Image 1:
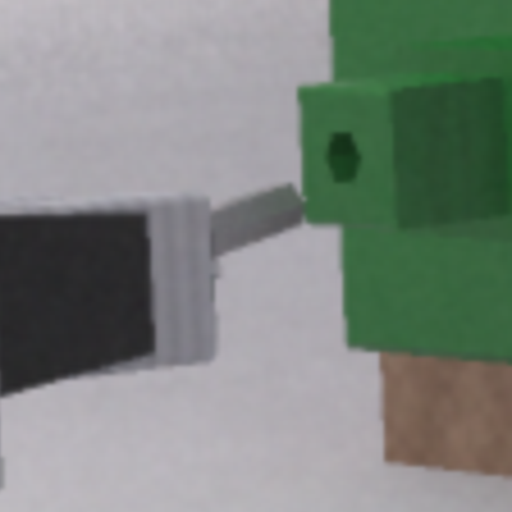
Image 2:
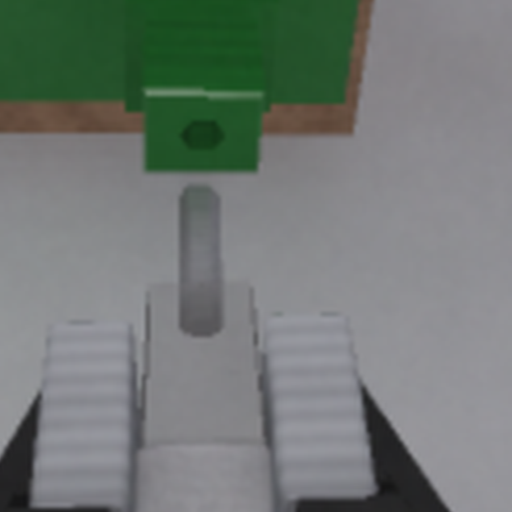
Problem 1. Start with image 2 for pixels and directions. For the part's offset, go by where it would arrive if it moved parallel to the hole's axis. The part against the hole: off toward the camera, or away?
away
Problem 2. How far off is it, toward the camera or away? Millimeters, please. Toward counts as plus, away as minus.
-2.9 mm
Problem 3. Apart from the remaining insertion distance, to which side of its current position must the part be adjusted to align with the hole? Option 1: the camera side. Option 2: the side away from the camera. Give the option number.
1
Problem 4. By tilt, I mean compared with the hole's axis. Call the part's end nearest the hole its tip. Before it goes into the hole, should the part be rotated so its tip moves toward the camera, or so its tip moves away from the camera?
It should be rotated so its tip moves away from the camera.
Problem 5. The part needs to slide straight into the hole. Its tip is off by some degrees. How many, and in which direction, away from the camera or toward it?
11 degrees, toward the camera.
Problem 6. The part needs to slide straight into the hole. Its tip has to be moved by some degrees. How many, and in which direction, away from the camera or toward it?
11 degrees, away from the camera.
